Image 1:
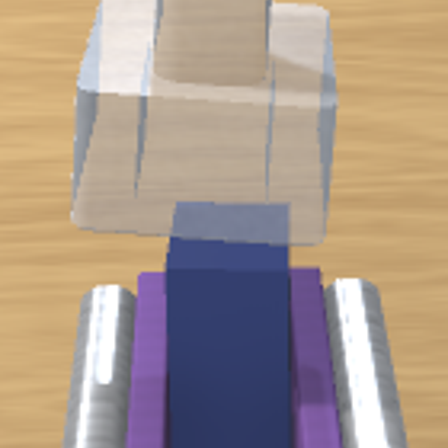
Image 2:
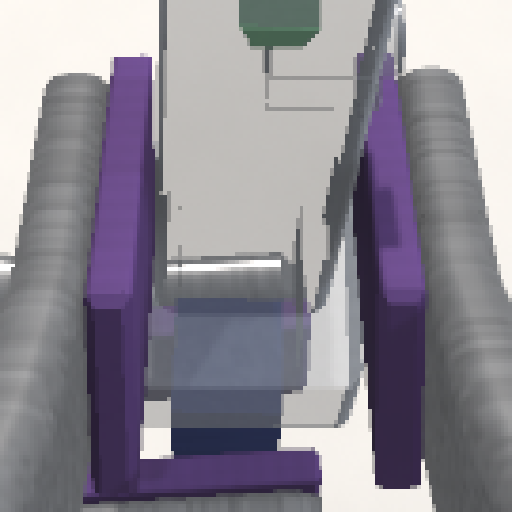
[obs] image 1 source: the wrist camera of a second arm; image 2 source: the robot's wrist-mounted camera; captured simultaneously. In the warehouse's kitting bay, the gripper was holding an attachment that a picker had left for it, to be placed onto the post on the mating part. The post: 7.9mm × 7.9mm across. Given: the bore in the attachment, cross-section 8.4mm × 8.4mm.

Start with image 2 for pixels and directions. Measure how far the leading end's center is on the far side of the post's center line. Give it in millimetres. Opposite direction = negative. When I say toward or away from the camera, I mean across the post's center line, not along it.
2
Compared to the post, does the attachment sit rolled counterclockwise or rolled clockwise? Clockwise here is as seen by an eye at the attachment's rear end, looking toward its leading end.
Counterclockwise
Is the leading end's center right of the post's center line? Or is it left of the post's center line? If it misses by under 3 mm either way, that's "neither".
neither
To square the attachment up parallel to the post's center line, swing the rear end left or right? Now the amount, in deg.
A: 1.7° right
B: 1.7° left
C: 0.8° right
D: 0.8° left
B
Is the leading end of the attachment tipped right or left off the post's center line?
Left
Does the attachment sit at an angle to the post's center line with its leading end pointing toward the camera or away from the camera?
Away
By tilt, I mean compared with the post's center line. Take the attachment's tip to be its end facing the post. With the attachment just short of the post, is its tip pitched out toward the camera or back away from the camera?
Back away from the camera
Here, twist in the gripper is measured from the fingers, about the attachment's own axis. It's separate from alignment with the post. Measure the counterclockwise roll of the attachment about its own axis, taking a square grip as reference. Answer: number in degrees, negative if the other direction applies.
-0.3
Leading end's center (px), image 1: (202, 176)
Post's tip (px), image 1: (229, 234)
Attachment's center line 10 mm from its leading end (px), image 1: (211, 36)
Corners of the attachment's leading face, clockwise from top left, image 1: (97, 113), (317, 128), (326, 250), (68, 232)
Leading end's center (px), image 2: (236, 306)
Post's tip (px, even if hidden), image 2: (227, 354)
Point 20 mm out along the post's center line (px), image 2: (231, 227)
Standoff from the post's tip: 4 mm
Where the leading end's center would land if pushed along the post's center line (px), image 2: (235, 330)
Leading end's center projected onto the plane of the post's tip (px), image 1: (204, 230)
